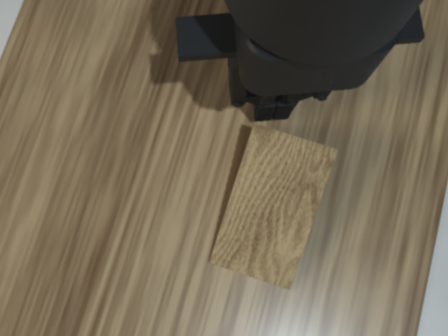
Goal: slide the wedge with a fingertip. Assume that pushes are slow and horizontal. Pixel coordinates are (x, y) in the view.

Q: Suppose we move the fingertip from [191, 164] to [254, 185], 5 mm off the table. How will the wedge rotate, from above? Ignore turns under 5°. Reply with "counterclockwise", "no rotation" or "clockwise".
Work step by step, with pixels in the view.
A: In the view, it goes mostly right.
The center of mass is at [276, 191].
The push's line passes through the center of mass.
Pushing right, through the center of mass, slides it with almost no turn.
Answer: no rotation
